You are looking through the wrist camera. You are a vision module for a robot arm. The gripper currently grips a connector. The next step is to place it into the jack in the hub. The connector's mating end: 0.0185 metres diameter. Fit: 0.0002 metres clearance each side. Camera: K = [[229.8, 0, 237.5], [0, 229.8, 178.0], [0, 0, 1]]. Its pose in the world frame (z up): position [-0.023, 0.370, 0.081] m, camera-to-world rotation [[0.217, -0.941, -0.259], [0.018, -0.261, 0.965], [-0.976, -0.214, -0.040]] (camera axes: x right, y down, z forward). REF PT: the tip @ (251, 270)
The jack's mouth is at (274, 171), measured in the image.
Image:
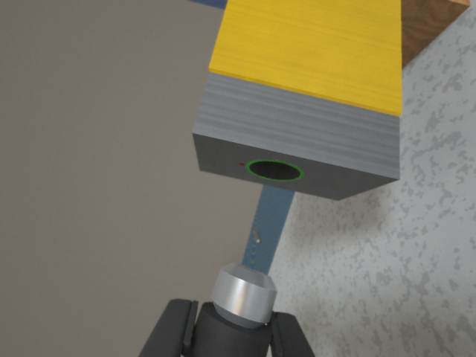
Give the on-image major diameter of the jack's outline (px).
52
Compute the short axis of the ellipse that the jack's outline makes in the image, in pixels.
18
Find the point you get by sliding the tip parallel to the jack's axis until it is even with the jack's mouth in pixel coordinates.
(268, 167)
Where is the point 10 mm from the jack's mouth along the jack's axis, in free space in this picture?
(270, 197)
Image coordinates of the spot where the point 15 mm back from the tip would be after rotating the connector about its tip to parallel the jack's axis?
(242, 323)
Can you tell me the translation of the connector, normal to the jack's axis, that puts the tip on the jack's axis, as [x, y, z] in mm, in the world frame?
[-1.3, 2.2, -2.6]
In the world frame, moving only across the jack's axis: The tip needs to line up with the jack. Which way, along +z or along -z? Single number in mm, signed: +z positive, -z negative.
-3
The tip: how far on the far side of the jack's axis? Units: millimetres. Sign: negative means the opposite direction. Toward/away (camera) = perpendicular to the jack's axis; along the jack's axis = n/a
-3
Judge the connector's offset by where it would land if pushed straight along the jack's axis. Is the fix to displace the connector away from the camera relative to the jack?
Yes
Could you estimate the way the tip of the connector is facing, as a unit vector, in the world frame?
[0.85, 0.51, -0.14]
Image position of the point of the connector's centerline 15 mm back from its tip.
(235, 321)
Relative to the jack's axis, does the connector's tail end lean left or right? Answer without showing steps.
left
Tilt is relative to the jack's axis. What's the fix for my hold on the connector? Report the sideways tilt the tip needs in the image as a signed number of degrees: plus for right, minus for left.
-8.3°
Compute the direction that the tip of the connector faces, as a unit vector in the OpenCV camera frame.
[0.33, -0.90, 0.28]
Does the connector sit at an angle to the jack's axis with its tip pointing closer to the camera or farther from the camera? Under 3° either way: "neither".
neither
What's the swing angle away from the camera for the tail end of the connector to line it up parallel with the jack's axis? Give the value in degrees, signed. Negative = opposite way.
+0.9
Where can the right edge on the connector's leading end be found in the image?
(271, 277)
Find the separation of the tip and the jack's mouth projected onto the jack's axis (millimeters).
35
